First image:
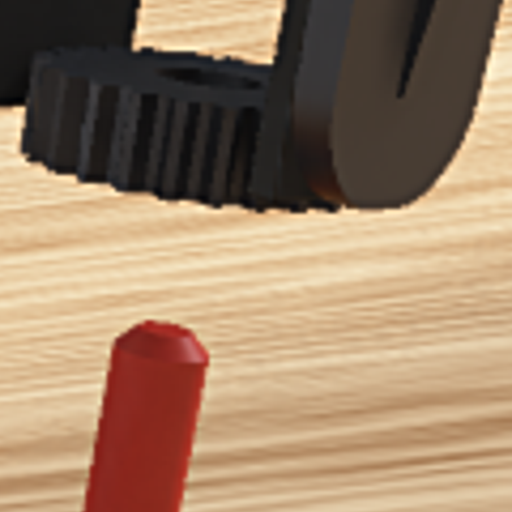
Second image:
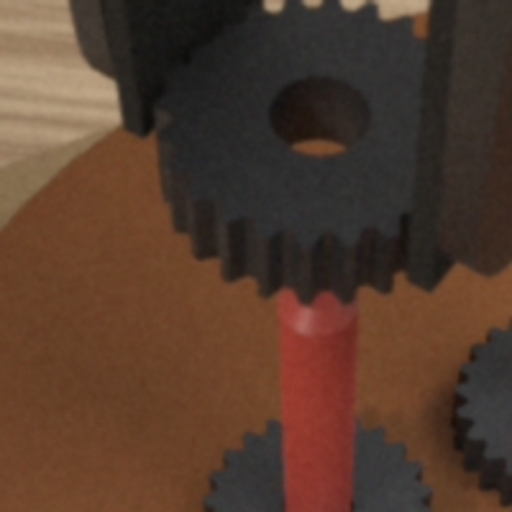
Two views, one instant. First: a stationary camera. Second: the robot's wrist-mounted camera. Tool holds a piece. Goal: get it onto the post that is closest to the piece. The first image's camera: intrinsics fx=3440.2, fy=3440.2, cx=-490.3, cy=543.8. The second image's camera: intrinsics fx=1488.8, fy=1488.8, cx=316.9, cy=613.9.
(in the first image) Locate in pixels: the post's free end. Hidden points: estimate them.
(165, 328)

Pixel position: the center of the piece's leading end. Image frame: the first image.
(193, 173)

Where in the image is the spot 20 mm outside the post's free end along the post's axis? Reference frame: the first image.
(213, 65)

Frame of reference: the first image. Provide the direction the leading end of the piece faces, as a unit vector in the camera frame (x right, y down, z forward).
[-0.10, 0.95, 0.30]

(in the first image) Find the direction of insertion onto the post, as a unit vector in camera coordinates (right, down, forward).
[-0.12, 0.94, 0.33]

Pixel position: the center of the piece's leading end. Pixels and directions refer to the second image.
(318, 178)

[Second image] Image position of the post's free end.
(318, 291)

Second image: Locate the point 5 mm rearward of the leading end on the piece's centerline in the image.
(319, 133)

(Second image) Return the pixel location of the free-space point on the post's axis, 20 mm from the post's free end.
(318, 122)

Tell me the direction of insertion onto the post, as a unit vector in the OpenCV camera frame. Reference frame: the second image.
[0.00, 0.45, 0.89]

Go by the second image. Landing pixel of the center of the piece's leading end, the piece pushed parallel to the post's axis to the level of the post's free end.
(318, 276)

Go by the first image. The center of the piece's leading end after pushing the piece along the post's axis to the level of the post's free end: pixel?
(163, 334)

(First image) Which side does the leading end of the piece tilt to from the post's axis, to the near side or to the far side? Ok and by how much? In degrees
2° to the near side

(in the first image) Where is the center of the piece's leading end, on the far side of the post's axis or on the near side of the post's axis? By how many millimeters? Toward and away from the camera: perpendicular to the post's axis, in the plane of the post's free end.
1.7 mm to the near side

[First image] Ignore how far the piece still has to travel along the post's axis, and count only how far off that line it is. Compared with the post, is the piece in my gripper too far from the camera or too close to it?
It's too close to the camera.

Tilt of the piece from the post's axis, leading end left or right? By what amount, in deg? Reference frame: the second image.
1° left

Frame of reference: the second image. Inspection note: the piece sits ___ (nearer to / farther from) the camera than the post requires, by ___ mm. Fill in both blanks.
Farther from, 1.7 mm

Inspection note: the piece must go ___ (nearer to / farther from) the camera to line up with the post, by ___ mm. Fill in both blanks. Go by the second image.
Nearer to, 1.7 mm

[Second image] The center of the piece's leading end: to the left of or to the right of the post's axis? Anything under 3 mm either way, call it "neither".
neither
